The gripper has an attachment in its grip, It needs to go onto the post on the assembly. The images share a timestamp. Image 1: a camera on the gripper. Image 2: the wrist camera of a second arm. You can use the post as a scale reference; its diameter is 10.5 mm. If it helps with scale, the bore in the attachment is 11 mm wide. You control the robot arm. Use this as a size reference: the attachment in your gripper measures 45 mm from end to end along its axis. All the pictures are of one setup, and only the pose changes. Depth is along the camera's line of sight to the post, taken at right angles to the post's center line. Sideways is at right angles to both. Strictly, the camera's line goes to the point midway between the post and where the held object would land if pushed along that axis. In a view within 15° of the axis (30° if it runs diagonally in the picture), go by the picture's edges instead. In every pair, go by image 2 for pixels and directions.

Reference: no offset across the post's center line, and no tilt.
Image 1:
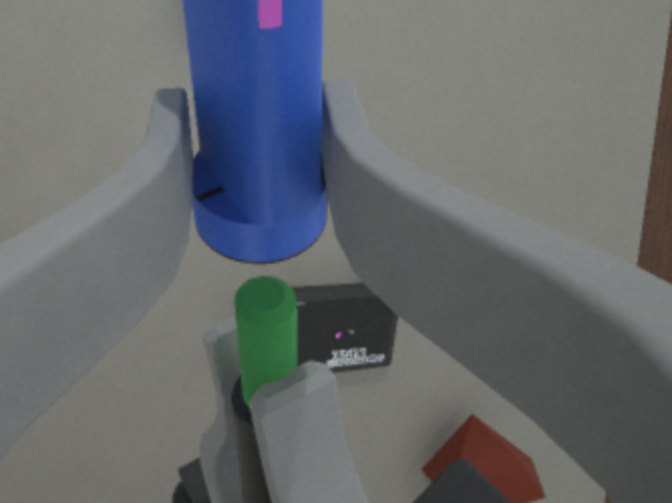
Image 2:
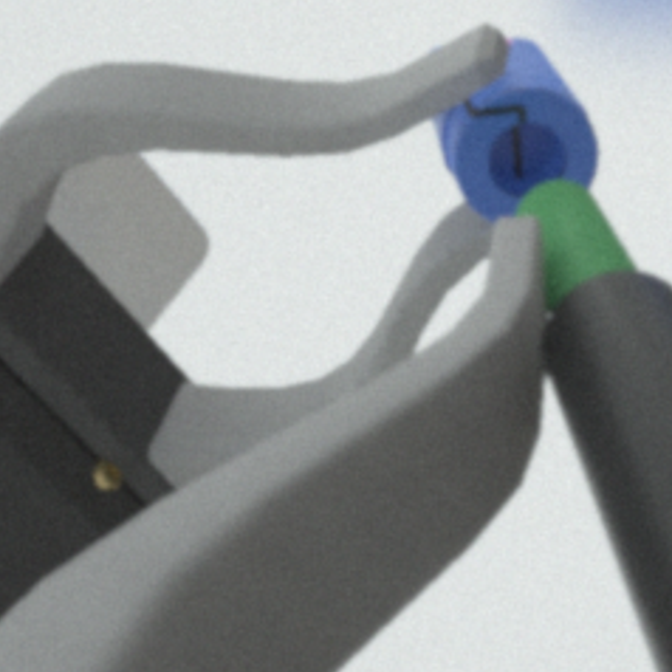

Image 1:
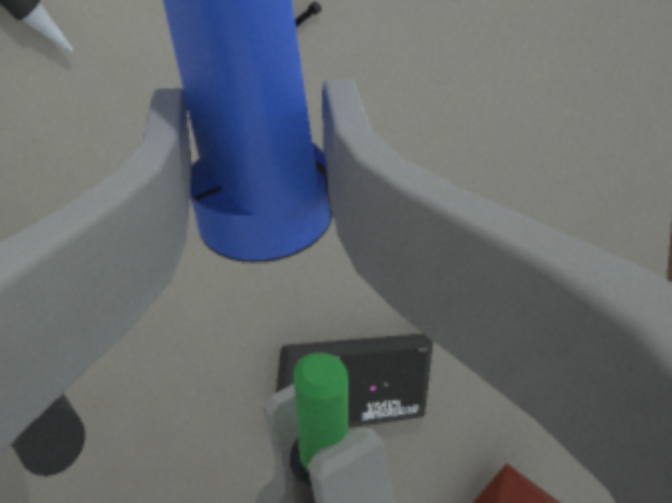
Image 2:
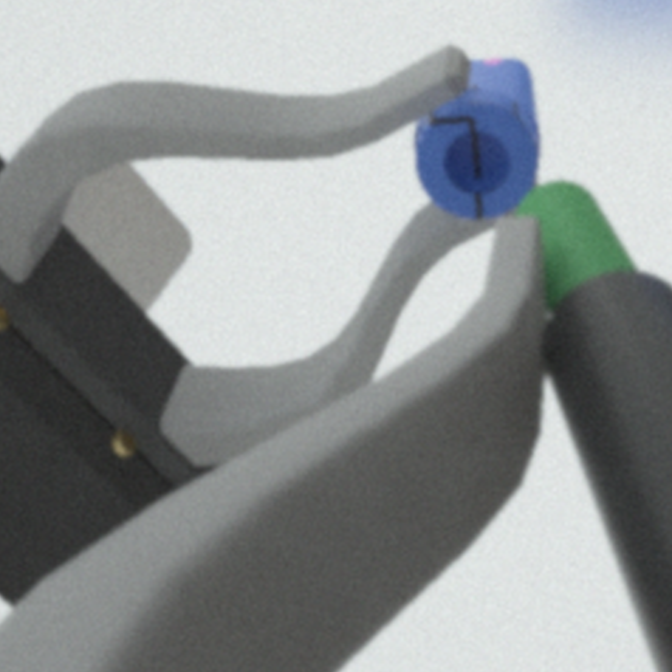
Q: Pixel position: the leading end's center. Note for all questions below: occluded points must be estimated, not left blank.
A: (477, 163)

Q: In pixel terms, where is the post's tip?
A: (555, 215)

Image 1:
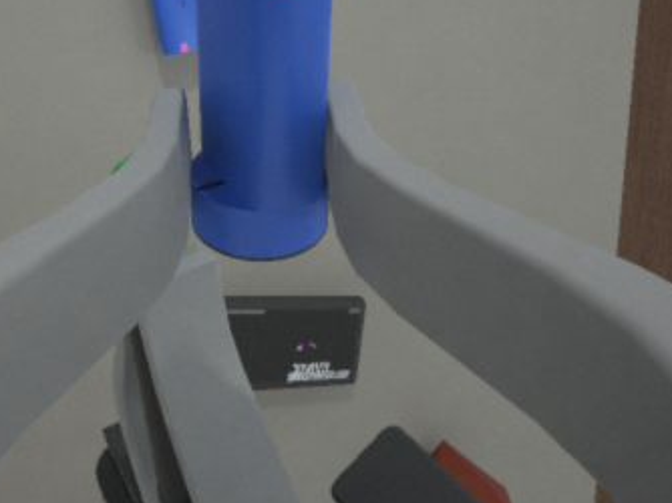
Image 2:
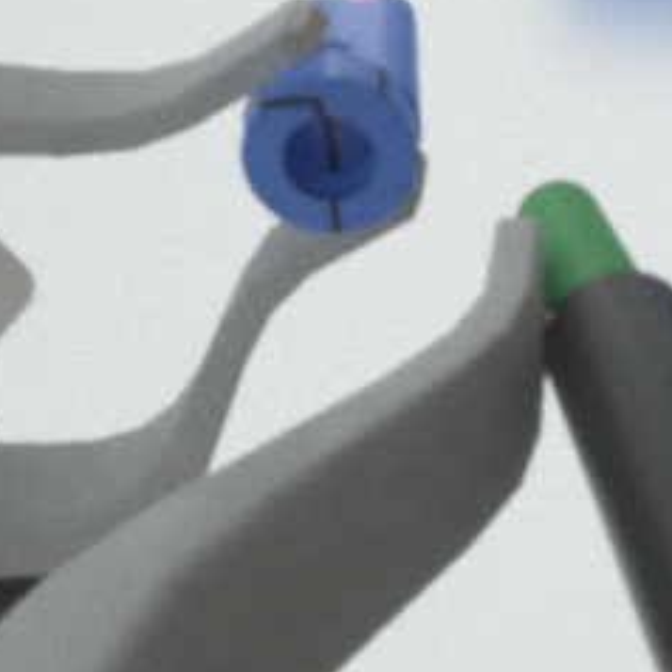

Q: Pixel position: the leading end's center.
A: (329, 159)

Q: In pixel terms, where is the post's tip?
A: (555, 215)

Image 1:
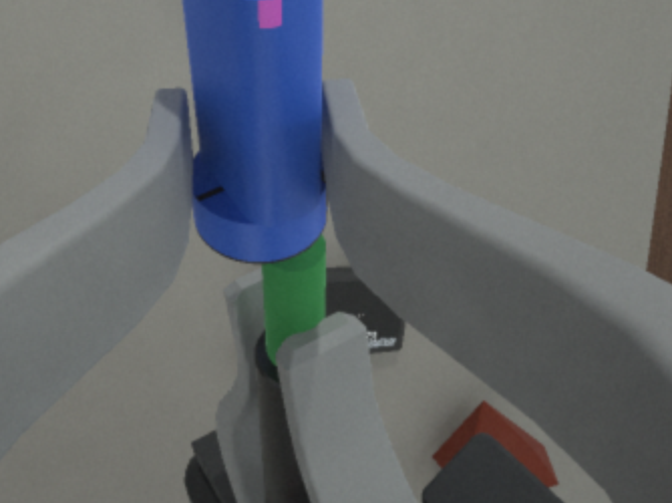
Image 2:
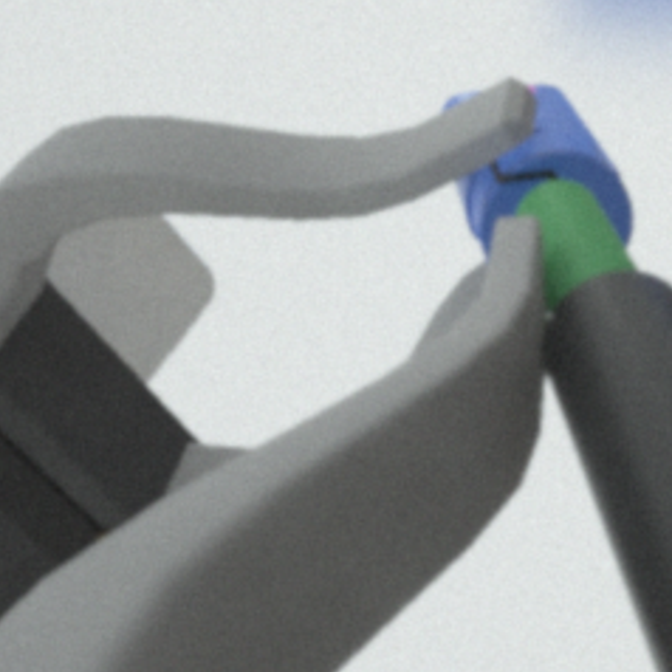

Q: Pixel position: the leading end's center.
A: (557, 227)

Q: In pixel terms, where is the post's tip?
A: (555, 215)

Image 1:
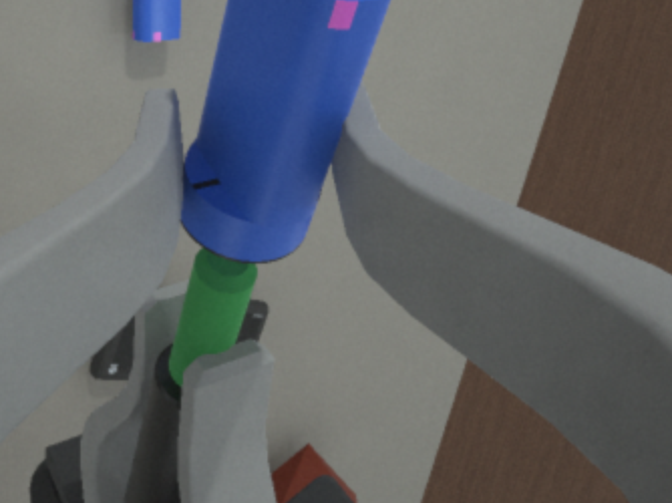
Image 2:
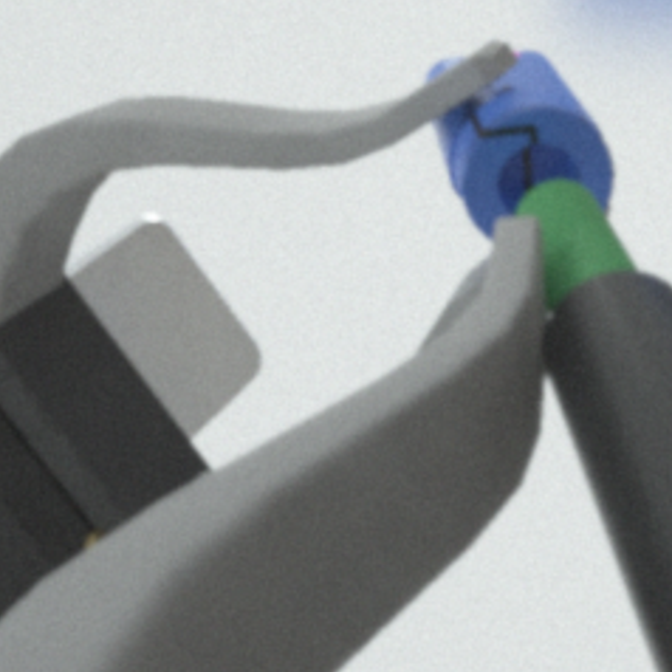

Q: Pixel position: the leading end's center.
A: (539, 183)

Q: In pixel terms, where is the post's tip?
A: (555, 215)
